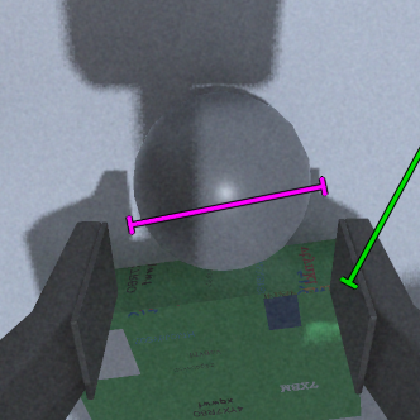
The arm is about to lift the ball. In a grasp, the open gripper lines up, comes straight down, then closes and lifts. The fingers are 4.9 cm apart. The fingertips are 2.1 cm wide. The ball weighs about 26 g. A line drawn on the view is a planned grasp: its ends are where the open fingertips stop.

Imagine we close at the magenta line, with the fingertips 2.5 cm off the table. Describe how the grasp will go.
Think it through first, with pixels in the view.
Open fingertips: [130, 225] and [323, 186]
Way in: clear.
The fingers overlap it by 1.8 cm from their tips.
Width at the pads: 4.1 cm
Once gripped, the pads press on it about 10° from head-on.
Weight: about 26 g
Center of mass: [222, 179], 0.5 cm horizontally from the middle of where it's gripped
The pads can hold that.
Answer: It's held firmly, and lifts cleanly.
